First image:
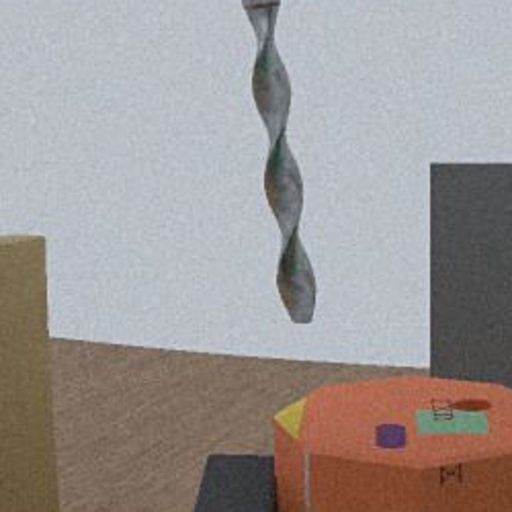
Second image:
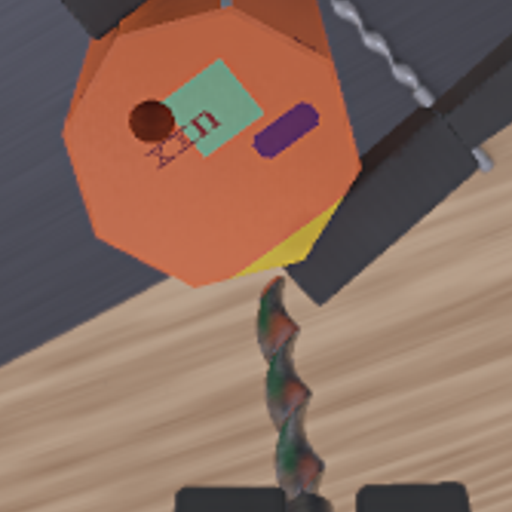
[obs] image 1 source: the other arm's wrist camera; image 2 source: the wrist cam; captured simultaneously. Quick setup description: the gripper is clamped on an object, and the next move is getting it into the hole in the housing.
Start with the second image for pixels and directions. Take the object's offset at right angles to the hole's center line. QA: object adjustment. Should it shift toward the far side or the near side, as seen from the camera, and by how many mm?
Near side, 16.6 mm
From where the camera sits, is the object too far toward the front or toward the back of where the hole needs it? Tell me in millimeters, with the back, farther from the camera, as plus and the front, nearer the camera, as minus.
+16.6 mm
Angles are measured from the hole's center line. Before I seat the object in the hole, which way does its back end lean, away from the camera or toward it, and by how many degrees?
Away from the camera, by 7 degrees.
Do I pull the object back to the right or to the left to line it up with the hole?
left
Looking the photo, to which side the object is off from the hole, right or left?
Right
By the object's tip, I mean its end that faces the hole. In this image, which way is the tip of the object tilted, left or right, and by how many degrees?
Left, 3 degrees
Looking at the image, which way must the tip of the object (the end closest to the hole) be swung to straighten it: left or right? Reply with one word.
right
